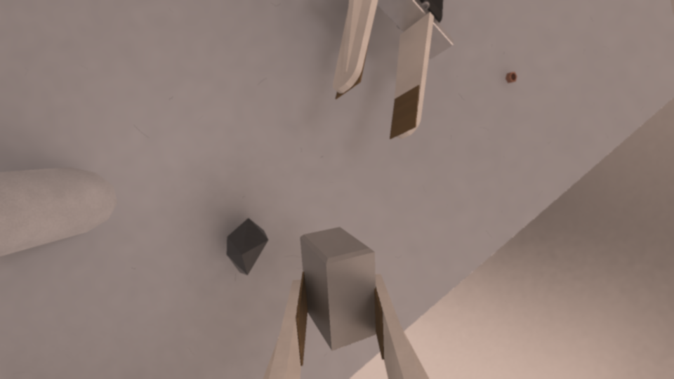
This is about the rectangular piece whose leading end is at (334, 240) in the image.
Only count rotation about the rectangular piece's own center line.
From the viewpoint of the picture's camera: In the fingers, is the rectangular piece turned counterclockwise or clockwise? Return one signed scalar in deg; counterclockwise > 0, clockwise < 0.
22
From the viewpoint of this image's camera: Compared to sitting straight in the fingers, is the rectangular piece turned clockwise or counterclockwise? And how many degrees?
counterclockwise, 22°
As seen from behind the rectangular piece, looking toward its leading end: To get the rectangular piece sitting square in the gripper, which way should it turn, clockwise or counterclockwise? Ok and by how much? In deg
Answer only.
counterclockwise, 22°
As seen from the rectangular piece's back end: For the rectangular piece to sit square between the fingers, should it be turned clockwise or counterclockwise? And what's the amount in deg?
counterclockwise, 22°
